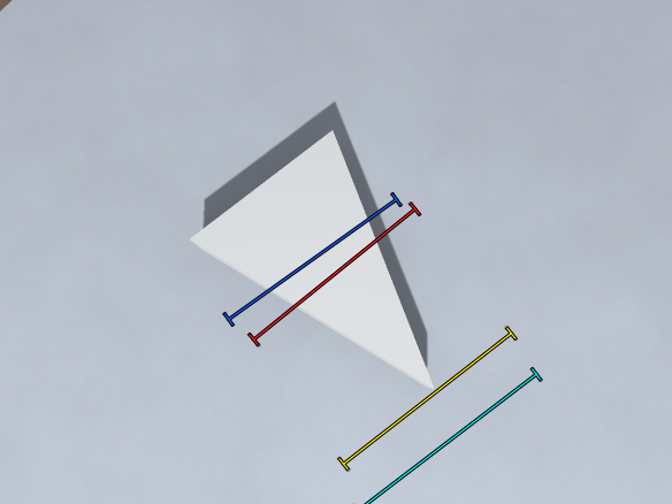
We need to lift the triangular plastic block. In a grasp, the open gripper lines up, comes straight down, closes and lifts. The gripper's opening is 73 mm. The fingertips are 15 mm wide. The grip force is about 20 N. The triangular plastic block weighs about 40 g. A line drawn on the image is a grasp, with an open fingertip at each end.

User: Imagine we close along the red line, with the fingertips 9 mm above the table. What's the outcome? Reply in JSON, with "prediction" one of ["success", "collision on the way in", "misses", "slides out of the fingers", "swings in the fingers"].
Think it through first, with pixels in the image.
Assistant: Open fingertips: (253, 339) and (415, 209)
Way in: clear.
The fingers overlap it by 7 mm from their tips.
Width at the pads: 39 mm
Once gripped, the pads press on it about 20° from head-on.
Weight: about 40 g
Center of mass: (318, 253), 9 mm horizontally from the middle of where it's gripped
The pads can hold that.
Answer: {"prediction": "success"}
